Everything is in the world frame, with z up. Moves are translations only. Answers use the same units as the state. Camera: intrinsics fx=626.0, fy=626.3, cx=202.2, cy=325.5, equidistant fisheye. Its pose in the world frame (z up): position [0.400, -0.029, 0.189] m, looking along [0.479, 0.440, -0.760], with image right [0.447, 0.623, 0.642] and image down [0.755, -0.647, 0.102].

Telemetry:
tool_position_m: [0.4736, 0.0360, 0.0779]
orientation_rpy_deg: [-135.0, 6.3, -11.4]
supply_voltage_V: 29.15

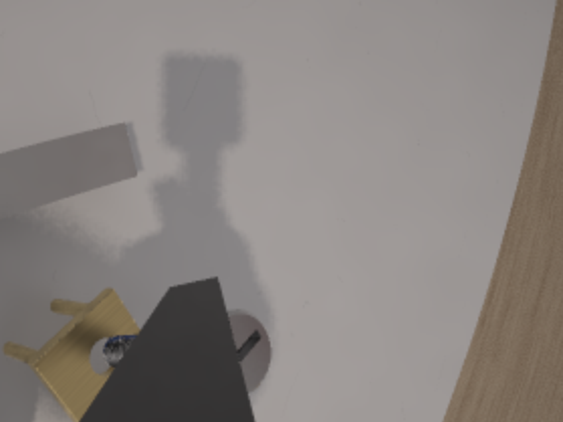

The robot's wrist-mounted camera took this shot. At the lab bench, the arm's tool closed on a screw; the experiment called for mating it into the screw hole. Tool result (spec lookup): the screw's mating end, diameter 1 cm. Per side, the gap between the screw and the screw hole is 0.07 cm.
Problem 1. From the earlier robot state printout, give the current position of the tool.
[0.4736, 0.0360, 0.0779]
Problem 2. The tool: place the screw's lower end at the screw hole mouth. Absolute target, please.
[0.4728, 0.0326, 0.0771]
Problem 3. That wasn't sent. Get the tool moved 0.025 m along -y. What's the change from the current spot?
[0.0000, -0.0250, 0.0000]
